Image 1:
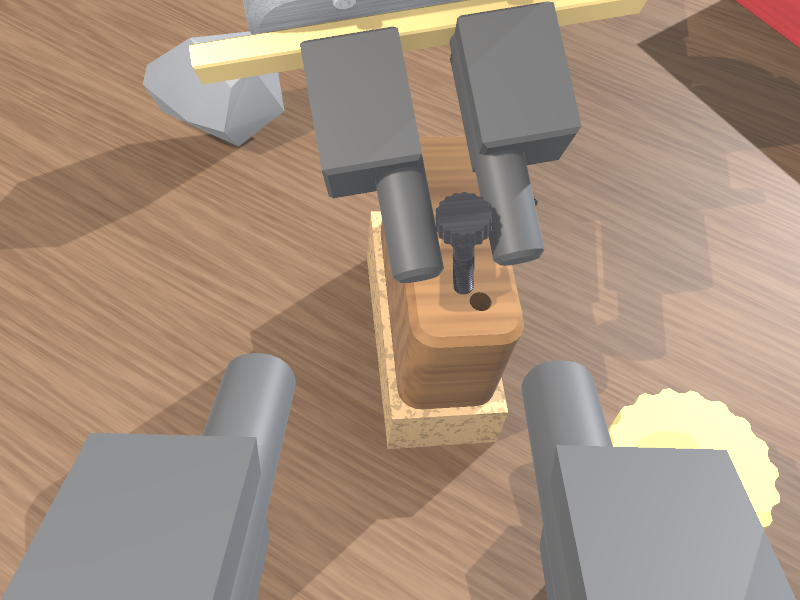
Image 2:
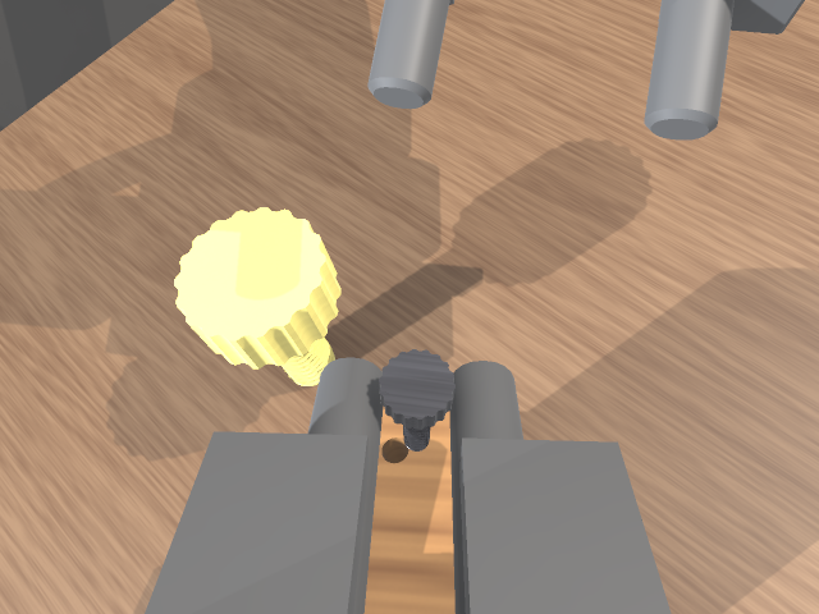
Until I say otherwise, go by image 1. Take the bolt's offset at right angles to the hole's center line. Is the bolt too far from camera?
No

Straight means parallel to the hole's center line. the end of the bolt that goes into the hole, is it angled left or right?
right

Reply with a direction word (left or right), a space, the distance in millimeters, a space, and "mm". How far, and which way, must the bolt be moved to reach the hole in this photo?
right 5.0 mm
